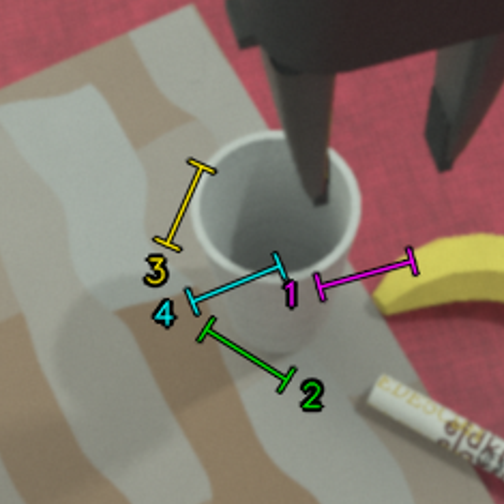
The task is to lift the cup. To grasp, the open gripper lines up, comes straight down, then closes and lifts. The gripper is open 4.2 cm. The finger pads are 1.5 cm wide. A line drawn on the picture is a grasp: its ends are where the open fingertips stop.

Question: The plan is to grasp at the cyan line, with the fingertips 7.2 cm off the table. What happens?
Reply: It's held firmly, and lifts cleanly.
